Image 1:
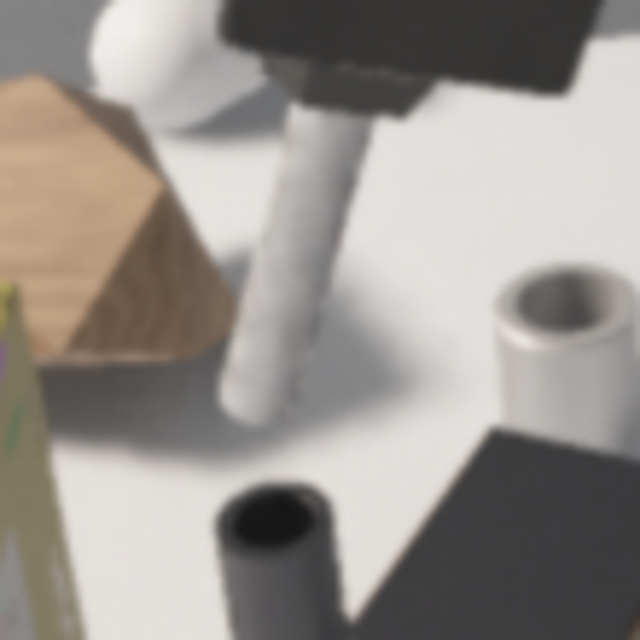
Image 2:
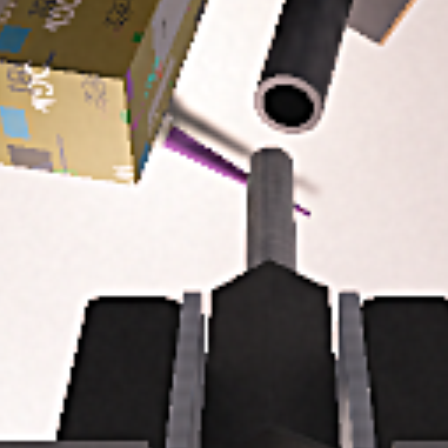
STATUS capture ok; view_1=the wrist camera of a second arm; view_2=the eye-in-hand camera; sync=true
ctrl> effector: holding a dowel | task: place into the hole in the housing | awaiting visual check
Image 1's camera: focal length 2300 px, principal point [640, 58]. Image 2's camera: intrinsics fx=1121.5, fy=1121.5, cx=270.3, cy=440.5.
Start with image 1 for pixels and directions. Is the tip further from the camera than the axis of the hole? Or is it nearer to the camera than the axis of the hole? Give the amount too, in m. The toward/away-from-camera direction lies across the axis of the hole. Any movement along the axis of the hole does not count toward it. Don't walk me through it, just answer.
0.0000 m
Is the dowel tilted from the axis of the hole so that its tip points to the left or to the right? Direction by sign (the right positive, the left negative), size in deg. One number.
-15
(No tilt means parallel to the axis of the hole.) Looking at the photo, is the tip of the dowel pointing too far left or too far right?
It's pointing too far left.
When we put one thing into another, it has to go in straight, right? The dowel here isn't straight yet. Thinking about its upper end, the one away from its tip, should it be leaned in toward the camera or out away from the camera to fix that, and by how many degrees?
Out away from the camera, 14 degrees.
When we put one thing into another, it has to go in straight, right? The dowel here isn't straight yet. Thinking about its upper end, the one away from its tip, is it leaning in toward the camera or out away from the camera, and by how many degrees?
In toward the camera, 14 degrees.
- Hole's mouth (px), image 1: [274, 519]
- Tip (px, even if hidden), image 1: [257, 403]
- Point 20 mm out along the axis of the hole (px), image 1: [247, 326]
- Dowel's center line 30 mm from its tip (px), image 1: [328, 138]
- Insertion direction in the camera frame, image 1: [0.03, 0.87, 0.50]
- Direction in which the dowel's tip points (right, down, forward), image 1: [-0.28, 0.74, 0.61]
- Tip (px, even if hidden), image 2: [270, 164]
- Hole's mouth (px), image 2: [287, 105]
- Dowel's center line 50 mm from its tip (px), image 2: [270, 378]
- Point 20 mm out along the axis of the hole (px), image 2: [259, 202]
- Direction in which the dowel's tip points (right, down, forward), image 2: [0.00, -0.64, 0.77]
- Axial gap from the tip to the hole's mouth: 0.0123 m
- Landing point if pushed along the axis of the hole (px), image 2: [287, 106]
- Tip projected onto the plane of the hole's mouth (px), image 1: [273, 519]
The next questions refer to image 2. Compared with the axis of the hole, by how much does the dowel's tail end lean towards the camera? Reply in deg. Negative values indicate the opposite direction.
19
